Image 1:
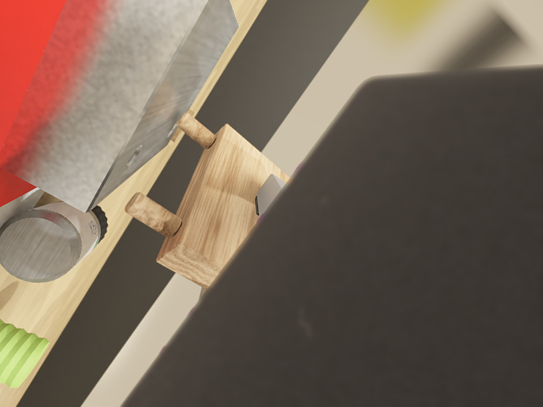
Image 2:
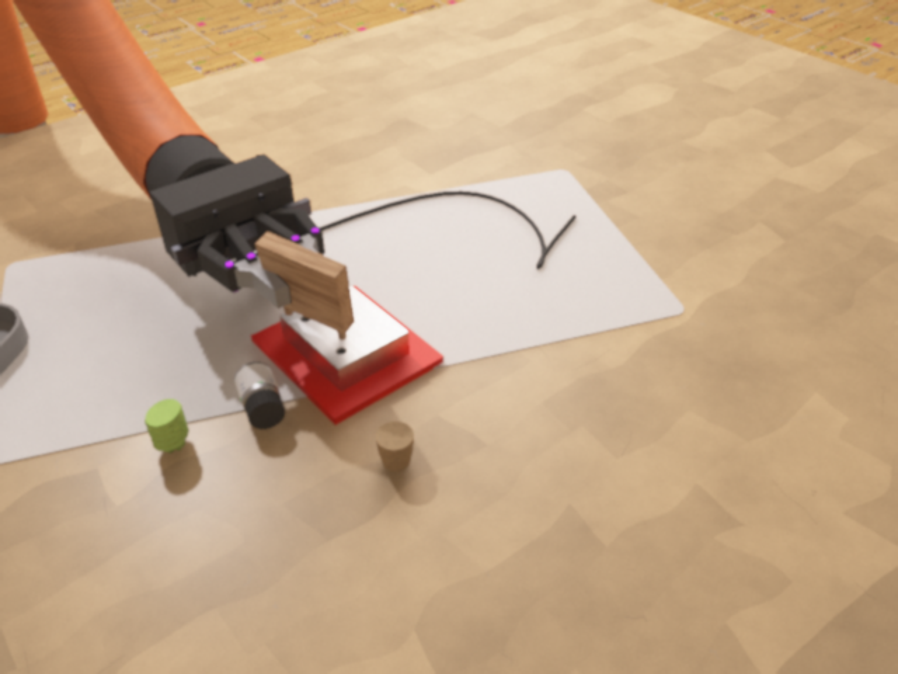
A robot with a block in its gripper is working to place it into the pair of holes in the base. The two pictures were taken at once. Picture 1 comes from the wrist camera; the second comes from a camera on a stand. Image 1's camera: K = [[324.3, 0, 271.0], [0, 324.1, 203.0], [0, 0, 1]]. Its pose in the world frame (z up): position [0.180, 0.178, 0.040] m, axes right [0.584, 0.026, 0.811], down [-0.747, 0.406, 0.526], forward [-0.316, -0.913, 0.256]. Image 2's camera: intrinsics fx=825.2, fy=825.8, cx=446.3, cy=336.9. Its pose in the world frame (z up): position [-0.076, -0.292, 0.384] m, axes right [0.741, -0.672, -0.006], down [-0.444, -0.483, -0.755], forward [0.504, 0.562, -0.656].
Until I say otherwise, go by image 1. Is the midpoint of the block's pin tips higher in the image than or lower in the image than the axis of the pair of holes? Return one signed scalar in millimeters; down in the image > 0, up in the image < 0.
2.7

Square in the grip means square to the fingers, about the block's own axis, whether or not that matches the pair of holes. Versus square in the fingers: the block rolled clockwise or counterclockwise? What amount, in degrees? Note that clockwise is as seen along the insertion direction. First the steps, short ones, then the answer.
Across its leading end, its midline runs from x=154, y=158 to x=164, y=147
Square in the fingers, that would run from x=153, y=160 to x=165, y=145
So it's rolled about 24° counterclockwise
Final answer: 24° counterclockwise

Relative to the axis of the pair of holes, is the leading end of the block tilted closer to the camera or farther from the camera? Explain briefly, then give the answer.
If it were straight, the block would be seen about 84° from end-on
It's seen about 95° from end-on
Its tail end leans 95 - 84 = 11° farther from the camera, so its leading end points closer to the camera
Final answer: Closer

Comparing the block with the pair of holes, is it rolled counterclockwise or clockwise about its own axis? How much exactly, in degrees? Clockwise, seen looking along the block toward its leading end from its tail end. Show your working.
Across its leading end, its midline runs from x=154, y=158 to x=164, y=147
Matched to the pair of holes, that would run from x=153, y=159 to x=165, y=145
So it's rolled about 21° counterclockwise
Final answer: 21° counterclockwise

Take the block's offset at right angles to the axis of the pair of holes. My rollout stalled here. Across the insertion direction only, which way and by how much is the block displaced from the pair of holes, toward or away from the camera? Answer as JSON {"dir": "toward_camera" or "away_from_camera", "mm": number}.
{"dir": "toward_camera", "mm": 7.1}

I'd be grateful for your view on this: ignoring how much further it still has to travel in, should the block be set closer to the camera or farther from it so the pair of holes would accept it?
farther

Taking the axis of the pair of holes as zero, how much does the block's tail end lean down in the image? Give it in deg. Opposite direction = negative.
4

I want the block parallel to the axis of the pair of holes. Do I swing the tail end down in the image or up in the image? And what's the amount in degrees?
4° up
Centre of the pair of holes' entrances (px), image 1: x=156, y=140
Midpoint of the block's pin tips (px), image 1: x=159, y=152
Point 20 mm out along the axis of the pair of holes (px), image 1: x=210, y=174
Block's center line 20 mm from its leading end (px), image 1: x=211, y=190
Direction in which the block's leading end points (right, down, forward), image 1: [-0.71, -0.56, -0.43]
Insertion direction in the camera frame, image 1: [-0.81, -0.53, -0.26]
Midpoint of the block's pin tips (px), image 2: x=315, y=325
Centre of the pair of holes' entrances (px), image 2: x=322, y=334
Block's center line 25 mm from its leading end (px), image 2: x=310, y=301
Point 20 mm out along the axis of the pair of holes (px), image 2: x=319, y=311
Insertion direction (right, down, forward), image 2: [0.01, 0.76, 0.66]
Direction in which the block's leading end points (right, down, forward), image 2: [0.01, 0.61, 0.79]
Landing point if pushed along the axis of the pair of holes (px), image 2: x=316, y=328
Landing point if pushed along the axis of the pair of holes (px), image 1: x=149, y=146

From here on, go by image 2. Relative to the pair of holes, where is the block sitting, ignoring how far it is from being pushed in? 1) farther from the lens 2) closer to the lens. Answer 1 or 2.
1

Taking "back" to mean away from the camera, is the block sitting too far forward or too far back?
too far back
